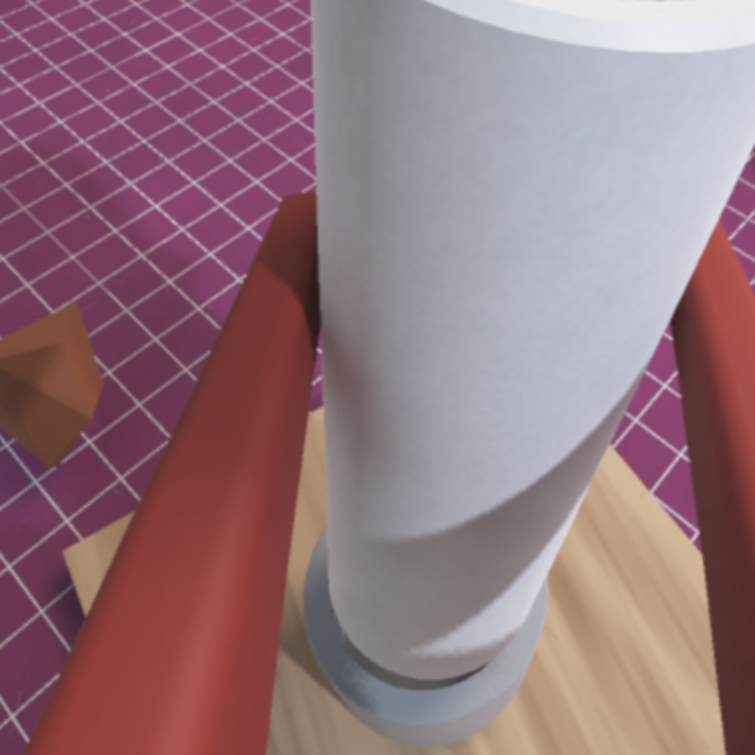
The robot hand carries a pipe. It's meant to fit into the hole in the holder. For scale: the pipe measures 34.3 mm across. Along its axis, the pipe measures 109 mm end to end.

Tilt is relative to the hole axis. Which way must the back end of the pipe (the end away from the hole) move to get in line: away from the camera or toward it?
Toward it
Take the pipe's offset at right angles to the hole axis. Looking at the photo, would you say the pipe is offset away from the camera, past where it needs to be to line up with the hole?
No
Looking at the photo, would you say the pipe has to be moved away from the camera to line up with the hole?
Yes
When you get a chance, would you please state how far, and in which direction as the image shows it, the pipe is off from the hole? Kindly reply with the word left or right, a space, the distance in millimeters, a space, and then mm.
right 1 mm
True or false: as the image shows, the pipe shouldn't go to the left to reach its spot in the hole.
False
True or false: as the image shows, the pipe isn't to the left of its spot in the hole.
True
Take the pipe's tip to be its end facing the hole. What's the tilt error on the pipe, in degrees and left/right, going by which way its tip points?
6° left
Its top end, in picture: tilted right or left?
right
